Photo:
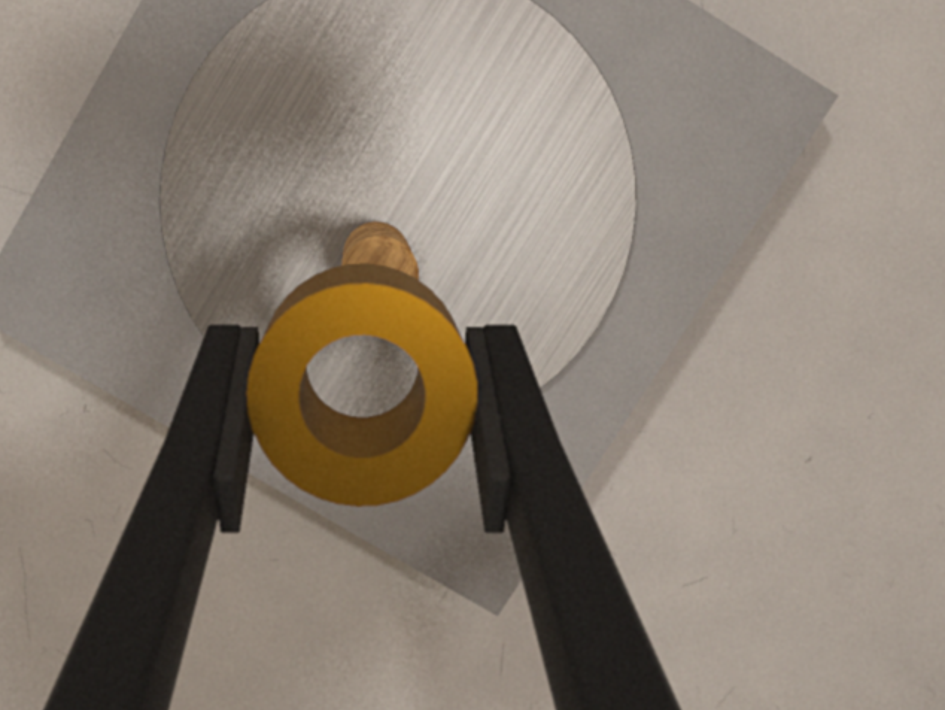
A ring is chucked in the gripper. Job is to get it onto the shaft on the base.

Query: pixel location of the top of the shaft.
[380, 276]
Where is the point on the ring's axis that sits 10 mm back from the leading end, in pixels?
[362, 382]
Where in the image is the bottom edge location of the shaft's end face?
[379, 306]
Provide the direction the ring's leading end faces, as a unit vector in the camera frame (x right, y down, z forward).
[0.00, -0.15, 0.99]
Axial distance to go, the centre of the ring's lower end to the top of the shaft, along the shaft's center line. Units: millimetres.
Unclear when looking along the axis: roughly 37 to 55 mm. A look from the side would help.
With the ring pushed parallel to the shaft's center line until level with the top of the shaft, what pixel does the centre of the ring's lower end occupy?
[361, 310]
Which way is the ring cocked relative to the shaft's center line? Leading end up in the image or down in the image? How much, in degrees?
1.3° up
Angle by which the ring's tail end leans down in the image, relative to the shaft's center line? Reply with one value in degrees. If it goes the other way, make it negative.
1.3
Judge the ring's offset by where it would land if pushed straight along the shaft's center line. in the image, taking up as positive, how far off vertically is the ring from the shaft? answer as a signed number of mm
-6.3 mm
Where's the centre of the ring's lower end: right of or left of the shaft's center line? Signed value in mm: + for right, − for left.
-3.5
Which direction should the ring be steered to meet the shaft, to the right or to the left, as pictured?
It should be steered to the right.
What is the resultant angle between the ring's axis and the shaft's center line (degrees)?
1.4
